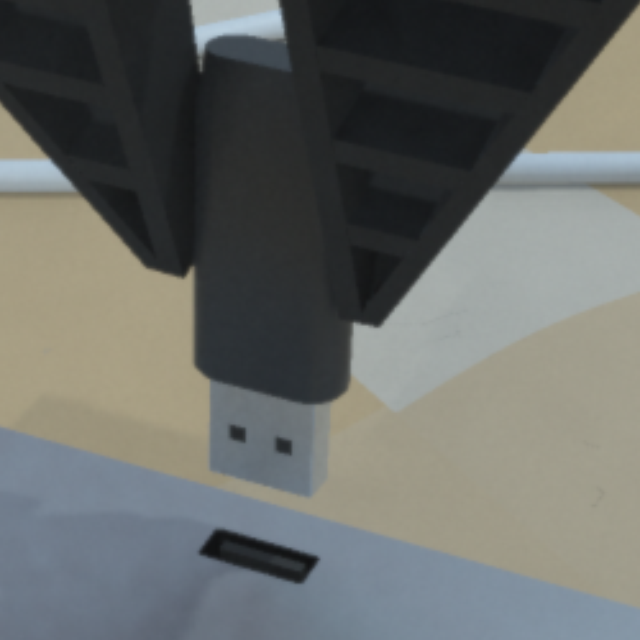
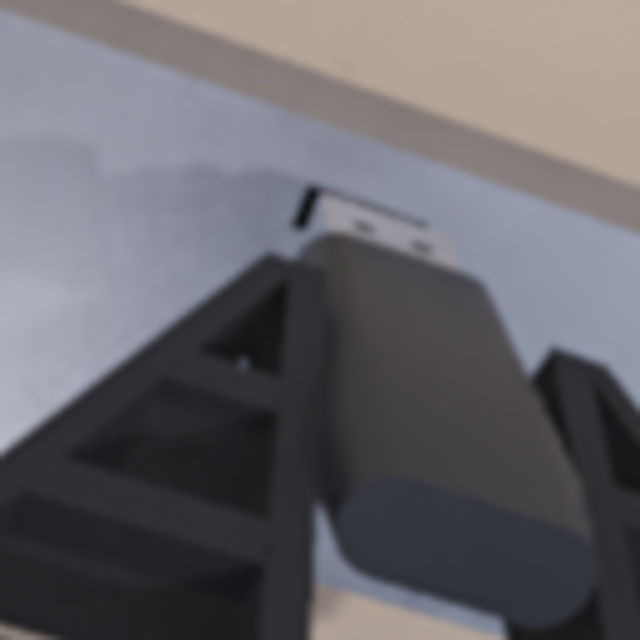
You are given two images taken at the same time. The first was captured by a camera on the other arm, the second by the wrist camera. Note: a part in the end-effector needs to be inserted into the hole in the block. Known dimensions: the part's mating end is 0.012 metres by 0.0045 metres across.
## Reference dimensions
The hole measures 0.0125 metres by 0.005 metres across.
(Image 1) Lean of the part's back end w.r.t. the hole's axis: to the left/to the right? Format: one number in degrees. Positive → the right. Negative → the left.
2
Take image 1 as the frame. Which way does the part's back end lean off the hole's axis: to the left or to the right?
right
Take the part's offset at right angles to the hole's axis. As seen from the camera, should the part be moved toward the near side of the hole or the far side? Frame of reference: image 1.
near
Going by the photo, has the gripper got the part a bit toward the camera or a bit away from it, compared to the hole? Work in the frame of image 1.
A bit away from the camera, 3.3 mm.
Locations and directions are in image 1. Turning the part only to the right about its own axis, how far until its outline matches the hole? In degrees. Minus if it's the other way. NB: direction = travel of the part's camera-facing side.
0
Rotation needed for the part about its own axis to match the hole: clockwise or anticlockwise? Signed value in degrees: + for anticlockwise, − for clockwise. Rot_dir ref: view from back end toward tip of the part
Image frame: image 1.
0
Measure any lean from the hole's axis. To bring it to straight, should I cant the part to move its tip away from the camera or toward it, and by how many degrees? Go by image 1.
Tip away from the camera, 6°
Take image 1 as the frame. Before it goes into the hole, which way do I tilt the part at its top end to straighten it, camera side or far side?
Camera side
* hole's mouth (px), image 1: (258, 555)
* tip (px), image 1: (267, 475)
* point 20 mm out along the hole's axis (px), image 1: (255, 406)
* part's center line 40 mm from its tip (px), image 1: (278, 121)
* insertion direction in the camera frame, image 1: [-0.06, 0.77, 0.64]
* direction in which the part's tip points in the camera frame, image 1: [-0.09, 0.83, 0.55]
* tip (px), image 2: (376, 235)
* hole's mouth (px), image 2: (360, 226)
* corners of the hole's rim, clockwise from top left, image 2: (308, 182), (430, 225), (410, 268), (289, 227)
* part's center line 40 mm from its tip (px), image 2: (447, 486)
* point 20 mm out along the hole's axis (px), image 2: (374, 339)
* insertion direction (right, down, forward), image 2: [0.00, -0.37, 0.93]
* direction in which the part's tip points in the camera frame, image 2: [-0.03, -0.27, 0.96]
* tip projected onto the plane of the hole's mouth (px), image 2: (370, 194)
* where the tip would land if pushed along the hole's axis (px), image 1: (269, 535)
